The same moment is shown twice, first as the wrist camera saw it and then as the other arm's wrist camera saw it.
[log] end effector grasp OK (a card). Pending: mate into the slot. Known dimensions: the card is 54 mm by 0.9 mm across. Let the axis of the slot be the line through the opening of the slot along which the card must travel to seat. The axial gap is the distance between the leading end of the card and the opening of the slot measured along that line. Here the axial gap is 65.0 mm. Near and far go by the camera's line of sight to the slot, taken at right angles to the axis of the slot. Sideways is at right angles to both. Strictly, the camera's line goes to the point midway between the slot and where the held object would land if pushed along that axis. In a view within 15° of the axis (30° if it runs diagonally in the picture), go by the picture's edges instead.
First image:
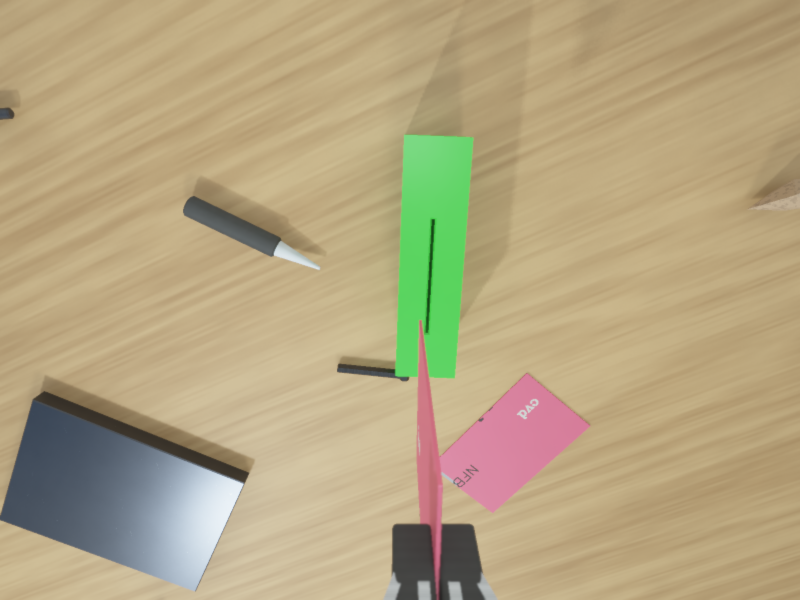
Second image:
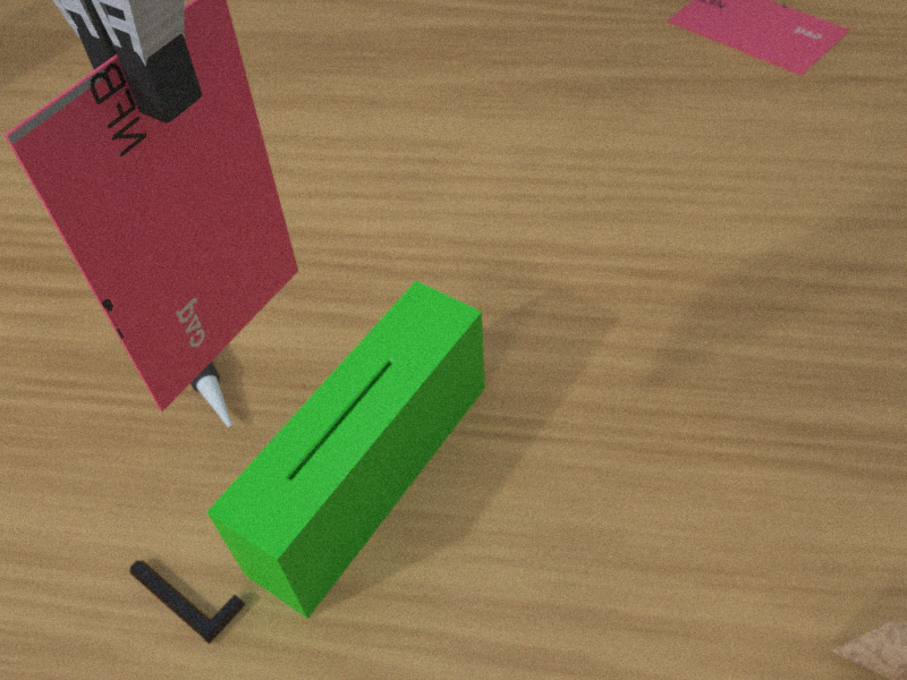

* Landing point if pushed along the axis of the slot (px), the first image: (416, 325)
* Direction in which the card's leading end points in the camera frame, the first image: [0.00, -0.31, 0.95]
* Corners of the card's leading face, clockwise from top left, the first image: (419, 323), (421, 323), (418, 453), (416, 453)
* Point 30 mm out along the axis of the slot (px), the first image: (432, 298)
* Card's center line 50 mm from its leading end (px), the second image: (178, 196)
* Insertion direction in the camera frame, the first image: [0.02, -0.31, 0.95]
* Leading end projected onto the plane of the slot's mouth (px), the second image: (284, 461)
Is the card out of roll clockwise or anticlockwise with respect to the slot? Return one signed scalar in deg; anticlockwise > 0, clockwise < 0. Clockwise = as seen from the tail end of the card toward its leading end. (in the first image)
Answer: 2
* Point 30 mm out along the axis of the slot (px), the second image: (327, 362)
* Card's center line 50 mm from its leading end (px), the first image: (426, 482)
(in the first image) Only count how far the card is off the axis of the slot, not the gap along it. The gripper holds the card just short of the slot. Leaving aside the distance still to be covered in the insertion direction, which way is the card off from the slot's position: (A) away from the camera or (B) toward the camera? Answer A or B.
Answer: A
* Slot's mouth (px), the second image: (342, 416)
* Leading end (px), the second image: (233, 337)
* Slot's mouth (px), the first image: (430, 278)
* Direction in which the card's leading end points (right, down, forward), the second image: [0.04, 0.61, 0.79]
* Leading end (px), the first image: (418, 391)
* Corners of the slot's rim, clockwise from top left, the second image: (387, 361), (391, 363), (292, 477), (289, 475)
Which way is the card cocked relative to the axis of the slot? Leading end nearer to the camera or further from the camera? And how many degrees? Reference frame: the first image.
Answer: 0°
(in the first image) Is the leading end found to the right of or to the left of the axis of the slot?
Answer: Left
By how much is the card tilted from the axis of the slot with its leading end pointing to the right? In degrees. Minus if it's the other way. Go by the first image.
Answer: -1
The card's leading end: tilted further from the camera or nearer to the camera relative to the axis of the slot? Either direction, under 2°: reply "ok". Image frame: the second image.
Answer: ok
